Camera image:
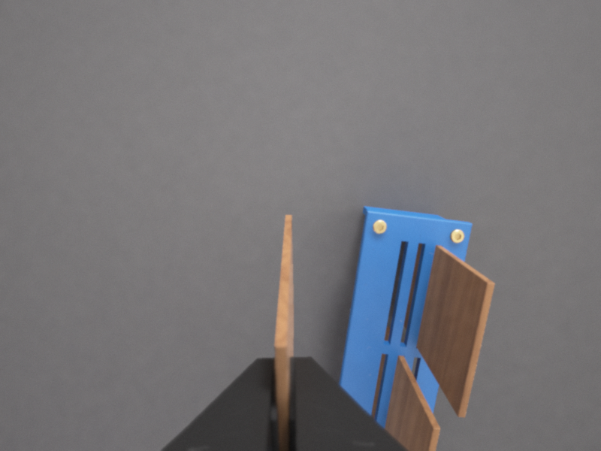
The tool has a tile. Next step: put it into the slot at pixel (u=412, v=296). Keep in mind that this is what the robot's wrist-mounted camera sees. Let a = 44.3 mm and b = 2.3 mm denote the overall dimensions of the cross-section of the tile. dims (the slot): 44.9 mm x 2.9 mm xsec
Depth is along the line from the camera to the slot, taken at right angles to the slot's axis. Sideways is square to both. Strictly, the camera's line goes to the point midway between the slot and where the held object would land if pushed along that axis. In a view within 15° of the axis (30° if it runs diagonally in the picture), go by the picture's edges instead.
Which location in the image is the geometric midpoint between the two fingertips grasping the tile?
(285, 379)
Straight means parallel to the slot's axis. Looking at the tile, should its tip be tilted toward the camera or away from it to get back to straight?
away
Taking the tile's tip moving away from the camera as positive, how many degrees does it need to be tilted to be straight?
9.1°
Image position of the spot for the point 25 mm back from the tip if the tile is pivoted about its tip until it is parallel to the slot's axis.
(288, 293)
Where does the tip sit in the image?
(289, 269)
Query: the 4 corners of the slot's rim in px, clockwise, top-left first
(418, 242), (425, 243), (406, 347), (399, 346)
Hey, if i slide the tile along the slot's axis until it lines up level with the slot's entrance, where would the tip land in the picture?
(290, 263)
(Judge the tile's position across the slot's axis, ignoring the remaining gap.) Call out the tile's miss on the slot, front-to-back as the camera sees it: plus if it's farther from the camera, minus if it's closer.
-32.3 mm
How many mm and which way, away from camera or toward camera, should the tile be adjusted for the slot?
32.3 mm away from the camera.
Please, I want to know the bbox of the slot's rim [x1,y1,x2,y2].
[399, 242, 425, 347]
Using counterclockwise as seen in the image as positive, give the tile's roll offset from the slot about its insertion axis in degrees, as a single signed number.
7.7
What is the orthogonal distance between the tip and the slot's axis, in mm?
51.8
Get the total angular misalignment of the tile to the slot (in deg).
9.9
